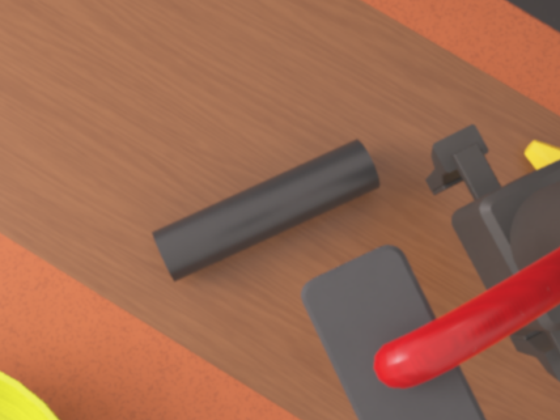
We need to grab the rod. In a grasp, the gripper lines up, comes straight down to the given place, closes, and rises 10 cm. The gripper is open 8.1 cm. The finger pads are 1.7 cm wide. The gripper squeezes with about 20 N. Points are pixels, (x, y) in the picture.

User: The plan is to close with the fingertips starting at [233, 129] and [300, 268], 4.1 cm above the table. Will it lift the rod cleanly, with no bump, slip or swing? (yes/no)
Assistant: no
